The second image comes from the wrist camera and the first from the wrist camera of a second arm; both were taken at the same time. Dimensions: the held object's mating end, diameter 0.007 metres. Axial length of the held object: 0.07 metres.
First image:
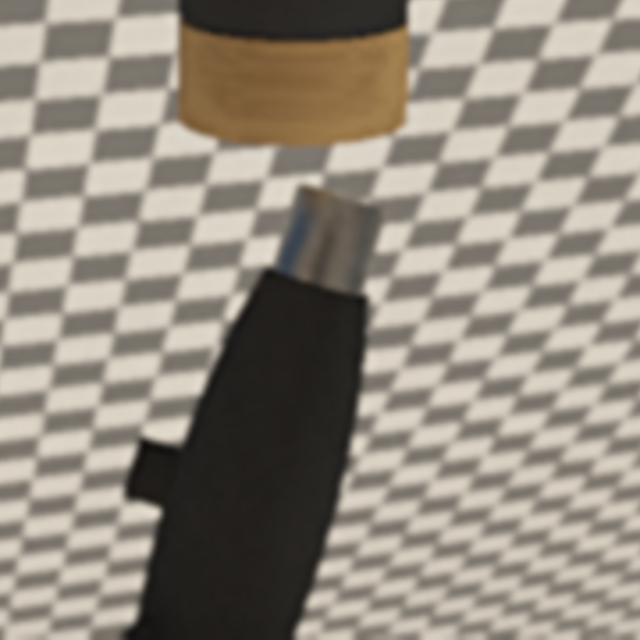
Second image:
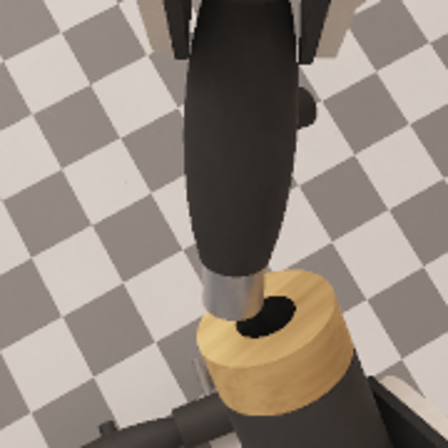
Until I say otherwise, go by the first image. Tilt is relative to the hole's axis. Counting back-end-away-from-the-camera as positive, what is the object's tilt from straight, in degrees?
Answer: -13 degrees
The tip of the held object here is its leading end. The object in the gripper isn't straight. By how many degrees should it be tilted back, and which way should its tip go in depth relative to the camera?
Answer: 13°, tip toward the camera
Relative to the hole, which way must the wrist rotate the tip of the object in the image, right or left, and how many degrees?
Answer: Left, 16 degrees
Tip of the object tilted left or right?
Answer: Right
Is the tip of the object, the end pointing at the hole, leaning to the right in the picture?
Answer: Yes
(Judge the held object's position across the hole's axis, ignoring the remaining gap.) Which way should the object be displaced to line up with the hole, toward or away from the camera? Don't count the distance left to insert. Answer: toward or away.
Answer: away
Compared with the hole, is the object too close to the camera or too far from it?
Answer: Too close
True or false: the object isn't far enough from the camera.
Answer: True
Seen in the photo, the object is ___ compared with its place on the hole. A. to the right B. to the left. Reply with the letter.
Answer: A
